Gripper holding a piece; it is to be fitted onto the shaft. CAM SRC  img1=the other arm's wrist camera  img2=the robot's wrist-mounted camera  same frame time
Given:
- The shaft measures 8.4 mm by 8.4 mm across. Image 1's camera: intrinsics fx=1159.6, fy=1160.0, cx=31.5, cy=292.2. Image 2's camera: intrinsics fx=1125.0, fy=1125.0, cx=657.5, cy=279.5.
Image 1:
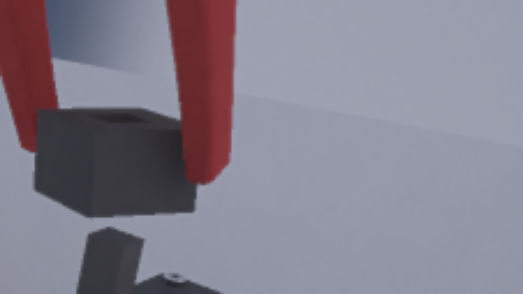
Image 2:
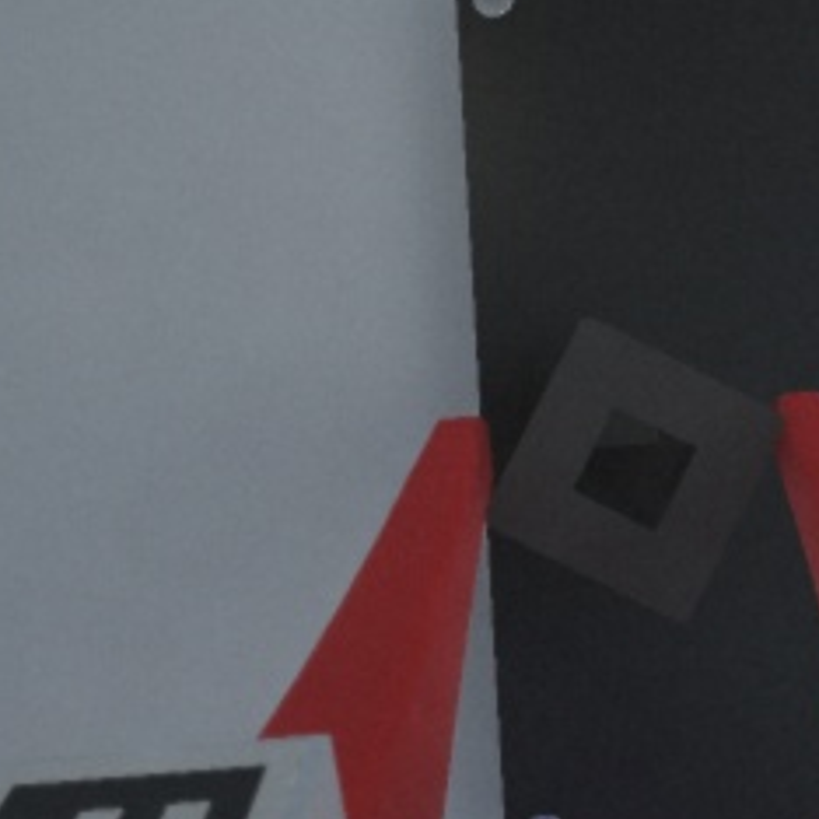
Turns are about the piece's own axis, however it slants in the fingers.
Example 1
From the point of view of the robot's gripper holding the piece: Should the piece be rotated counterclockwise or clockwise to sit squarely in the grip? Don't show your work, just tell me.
counterclockwise
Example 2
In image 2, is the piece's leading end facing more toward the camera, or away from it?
away
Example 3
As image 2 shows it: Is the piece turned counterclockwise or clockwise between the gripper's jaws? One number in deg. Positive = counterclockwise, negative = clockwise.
-31
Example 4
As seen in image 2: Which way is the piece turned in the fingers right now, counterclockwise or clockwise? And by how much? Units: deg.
clockwise, 31 degrees
